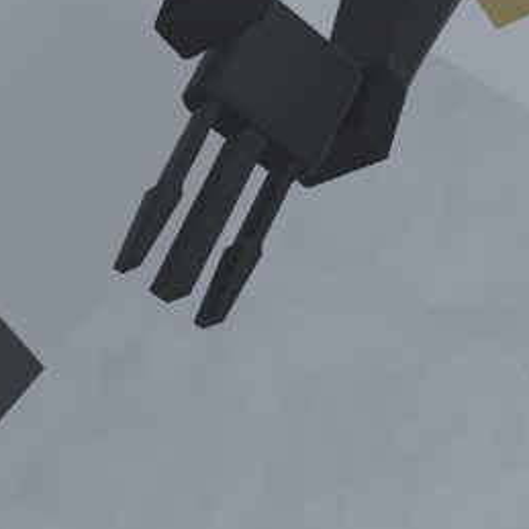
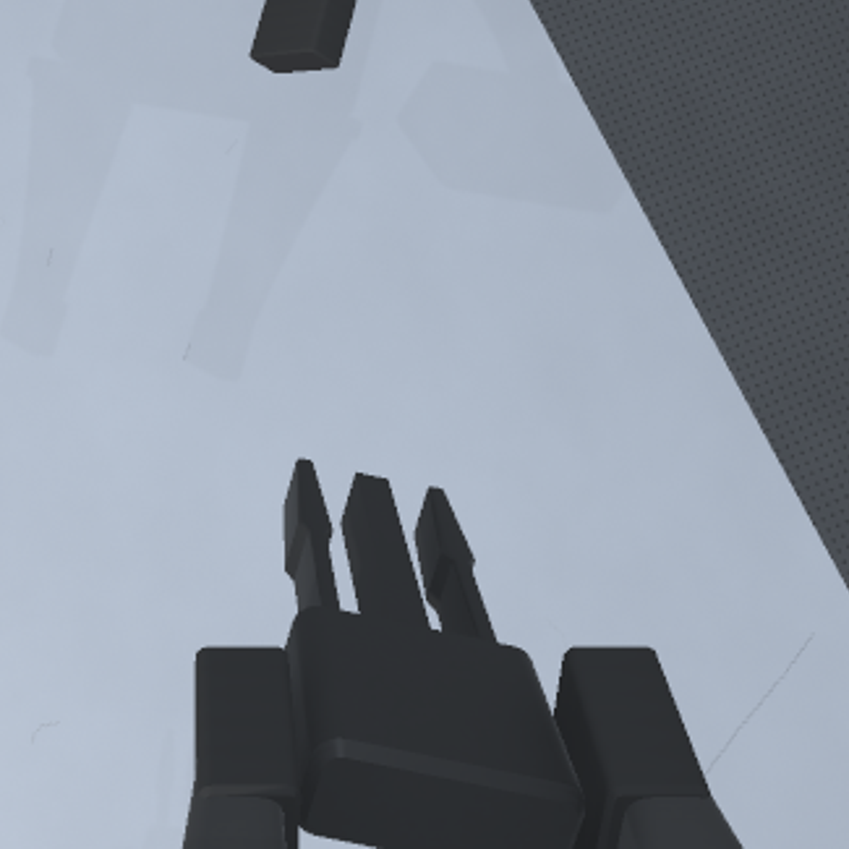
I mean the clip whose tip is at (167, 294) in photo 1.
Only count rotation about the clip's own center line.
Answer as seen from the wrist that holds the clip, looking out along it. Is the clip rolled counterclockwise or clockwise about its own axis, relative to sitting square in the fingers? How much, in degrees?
clockwise, 13.4 deg

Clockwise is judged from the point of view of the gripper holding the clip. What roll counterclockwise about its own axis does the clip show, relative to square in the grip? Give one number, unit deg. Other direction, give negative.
-13.4

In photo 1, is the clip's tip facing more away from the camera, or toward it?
toward

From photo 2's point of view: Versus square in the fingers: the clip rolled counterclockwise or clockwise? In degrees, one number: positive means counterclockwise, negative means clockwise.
-13.4
